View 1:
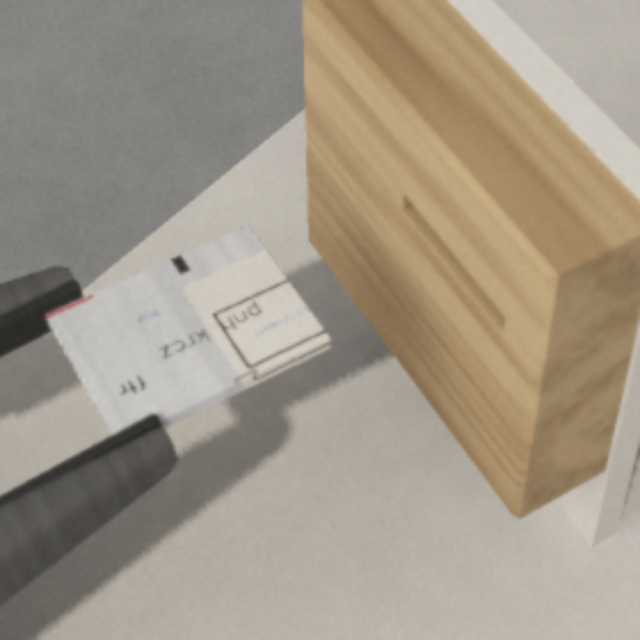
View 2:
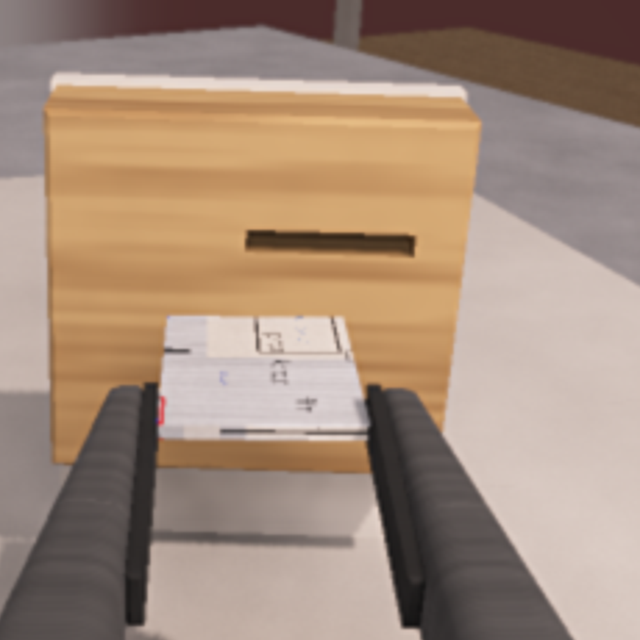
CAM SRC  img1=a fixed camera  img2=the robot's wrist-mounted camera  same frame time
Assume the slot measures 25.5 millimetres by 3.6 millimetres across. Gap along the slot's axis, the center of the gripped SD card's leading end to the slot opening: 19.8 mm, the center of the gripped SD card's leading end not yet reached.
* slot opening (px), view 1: (452, 261)
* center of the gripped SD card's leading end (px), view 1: (288, 284)
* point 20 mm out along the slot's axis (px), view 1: (328, 321)
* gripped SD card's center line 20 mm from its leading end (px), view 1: (161, 343)
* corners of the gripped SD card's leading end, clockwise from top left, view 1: (248, 224), (331, 338), (331, 347), (249, 234)
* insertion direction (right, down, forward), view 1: [0.86, -0.36, 0.36]
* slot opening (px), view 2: (330, 243)
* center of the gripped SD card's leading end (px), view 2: (254, 323)
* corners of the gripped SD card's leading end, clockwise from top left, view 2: (167, 315), (342, 317), (342, 331), (167, 329)
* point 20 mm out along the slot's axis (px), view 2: (343, 292)
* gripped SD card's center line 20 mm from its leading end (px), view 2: (259, 386)
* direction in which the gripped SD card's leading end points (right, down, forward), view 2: [0.01, -0.41, 0.91]
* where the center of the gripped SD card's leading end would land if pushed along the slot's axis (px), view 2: (250, 273)
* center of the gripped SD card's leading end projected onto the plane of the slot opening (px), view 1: (406, 229)
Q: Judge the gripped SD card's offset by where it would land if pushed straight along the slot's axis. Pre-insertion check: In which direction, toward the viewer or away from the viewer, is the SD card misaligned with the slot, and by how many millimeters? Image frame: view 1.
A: Away from the viewer, 10.7 mm
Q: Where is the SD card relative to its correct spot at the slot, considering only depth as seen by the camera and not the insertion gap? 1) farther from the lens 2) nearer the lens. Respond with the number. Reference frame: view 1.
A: 1
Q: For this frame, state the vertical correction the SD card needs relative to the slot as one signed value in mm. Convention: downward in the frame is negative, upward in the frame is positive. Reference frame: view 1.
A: -6.9 mm
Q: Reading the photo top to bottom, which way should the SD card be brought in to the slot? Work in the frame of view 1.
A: Toward the bottom
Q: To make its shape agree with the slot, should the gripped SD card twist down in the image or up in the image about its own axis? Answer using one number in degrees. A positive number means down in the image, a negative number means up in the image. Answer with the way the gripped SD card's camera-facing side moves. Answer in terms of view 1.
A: 1
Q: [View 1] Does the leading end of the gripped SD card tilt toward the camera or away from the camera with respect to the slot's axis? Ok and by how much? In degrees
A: 0°
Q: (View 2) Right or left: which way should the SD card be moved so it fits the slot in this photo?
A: right
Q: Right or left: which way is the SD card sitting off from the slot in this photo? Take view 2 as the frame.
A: left
